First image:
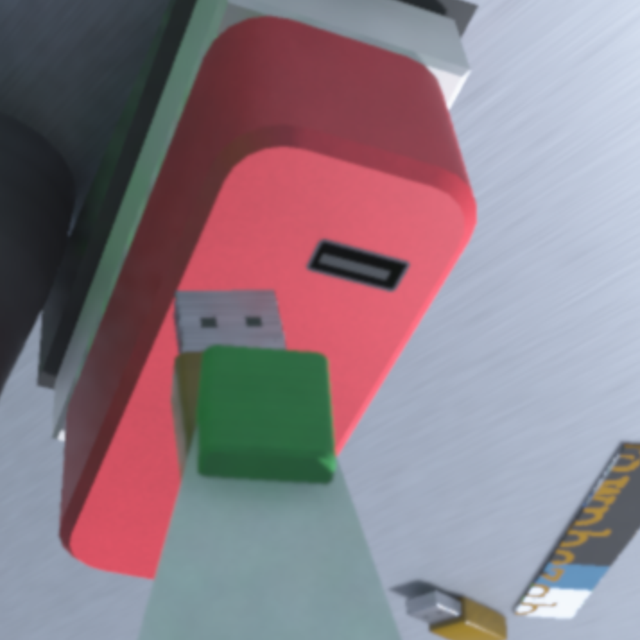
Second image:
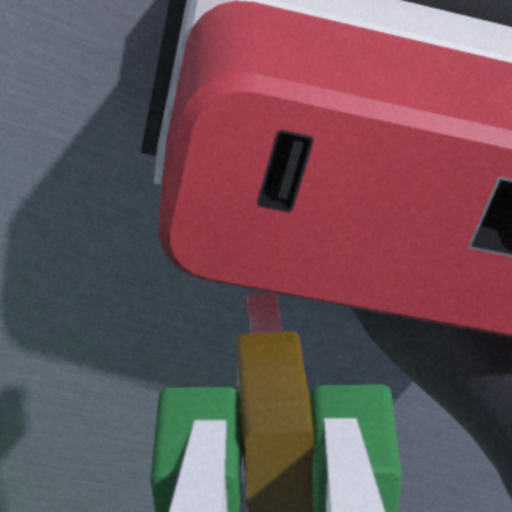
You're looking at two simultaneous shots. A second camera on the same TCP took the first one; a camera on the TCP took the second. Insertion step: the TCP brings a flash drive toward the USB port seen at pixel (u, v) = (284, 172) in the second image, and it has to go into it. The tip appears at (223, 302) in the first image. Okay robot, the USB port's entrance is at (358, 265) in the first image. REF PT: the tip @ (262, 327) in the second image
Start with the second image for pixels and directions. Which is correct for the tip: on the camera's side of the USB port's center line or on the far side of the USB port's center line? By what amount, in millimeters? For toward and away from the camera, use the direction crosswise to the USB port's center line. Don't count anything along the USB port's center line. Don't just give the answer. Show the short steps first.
The second image: tip at (262, 327), USB port at (284, 172)
The first image: tip at (223, 302), USB port at (358, 265)
Let g be the gap along the axis, d the offset away from the second image's camera, and s the offset to the right in the second image
s ≈ -4.6 mm
In the second image it looks 22.3 mm out along the axis: 0.5 g + 0.87 d + 0.03 s = 22.3
In the first image it looks 1.3 mm out along the axis: 0.64 g - 0.2 d + 0.74 s = 1.3
Solving: g = 13.1 mm, d = 18.3 mm
So: far side, 18.3 mm

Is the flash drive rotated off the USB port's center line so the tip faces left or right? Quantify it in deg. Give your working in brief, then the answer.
Tip at (262, 327)
30 mm back along its center line: (277, 457)
If it were straight, that would be at (268, 472)
The difference has a component of 10.4 px right
At about 7.9 px/mm, that's 10.4 / 7.9 = 1.3 mm
Its tail end leans asin(1.3 / 30) = 2° that way, so its tip points left
So: left, 2°

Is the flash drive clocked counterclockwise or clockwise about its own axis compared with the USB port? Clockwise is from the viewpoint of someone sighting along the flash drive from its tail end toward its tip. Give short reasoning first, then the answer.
Across its tip, its midline runs from (247, 327) to (277, 326)
Matched to the USB port, that would run from (247, 324) to (277, 329)
So it's rolled about 15° counterclockwise
So: counterclockwise

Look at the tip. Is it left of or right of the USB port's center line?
left

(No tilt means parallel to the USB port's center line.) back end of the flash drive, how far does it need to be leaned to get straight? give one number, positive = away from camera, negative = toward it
+5°

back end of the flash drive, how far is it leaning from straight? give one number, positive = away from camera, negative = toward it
-5°
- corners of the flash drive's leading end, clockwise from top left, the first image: (175, 289), (275, 288), (270, 315), (172, 316)
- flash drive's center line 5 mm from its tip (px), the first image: (228, 331)
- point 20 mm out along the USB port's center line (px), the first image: (377, 371)
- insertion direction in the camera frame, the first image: [-0.06, -0.70, 0.71]
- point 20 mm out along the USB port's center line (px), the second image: (290, 248)
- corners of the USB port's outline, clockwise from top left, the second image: (279, 131), (311, 138), (289, 210), (259, 204)
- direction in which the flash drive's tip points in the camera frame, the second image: [-0.08, -0.58, 0.81]
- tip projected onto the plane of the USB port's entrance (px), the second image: (260, 276)
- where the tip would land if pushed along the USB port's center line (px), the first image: (219, 235)

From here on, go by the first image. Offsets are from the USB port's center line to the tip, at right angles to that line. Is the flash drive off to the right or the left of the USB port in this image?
The left

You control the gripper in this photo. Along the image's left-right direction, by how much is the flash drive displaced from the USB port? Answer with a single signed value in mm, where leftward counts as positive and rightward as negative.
+17.2 mm
